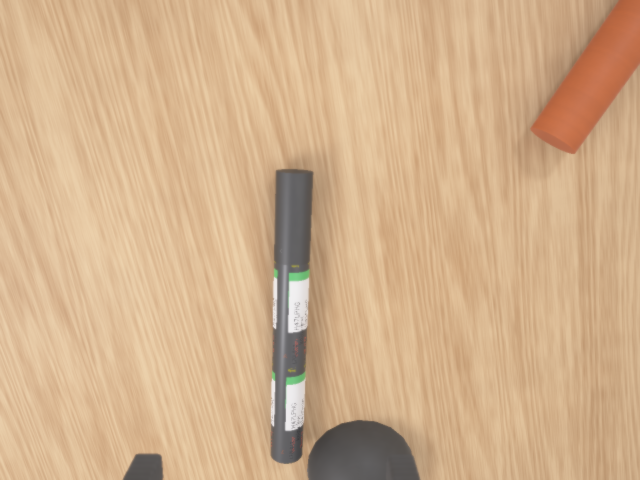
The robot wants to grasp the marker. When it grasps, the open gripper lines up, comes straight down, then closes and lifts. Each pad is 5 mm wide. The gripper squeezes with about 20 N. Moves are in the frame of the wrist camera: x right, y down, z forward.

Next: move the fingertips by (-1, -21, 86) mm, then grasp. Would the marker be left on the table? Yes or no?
Yes

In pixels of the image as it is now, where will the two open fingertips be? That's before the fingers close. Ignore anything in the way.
(220, 331) and (357, 332)

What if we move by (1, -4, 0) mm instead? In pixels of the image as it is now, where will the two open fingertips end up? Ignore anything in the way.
(168, 450) and (391, 450)

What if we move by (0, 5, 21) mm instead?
(183, 452) and (377, 452)
